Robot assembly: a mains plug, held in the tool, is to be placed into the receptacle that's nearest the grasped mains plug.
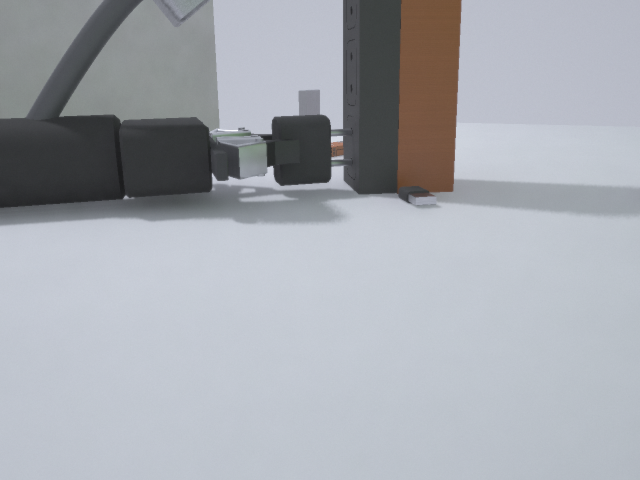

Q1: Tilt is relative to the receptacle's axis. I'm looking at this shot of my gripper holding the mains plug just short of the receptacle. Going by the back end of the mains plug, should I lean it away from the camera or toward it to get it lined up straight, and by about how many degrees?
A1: Away from the camera, 8°

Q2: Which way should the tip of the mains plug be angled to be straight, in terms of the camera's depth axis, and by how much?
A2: Toward the camera, 8°

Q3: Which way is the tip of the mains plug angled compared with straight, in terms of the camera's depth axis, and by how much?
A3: Away from the camera, 8°
